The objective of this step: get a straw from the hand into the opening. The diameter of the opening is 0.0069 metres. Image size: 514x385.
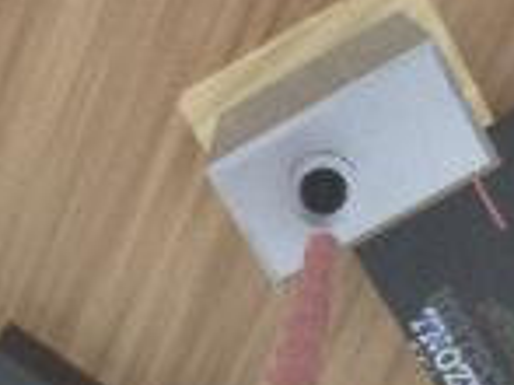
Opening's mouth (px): [323, 191]
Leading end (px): [323, 249]
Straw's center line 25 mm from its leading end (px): [312, 299]
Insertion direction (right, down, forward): [-0.02, -0.30, 0.95]
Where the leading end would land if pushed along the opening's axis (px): [321, 237]
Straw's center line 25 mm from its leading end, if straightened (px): [331, 301]
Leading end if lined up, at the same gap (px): [325, 201]
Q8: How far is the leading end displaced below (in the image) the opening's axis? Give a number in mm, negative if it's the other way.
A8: +7
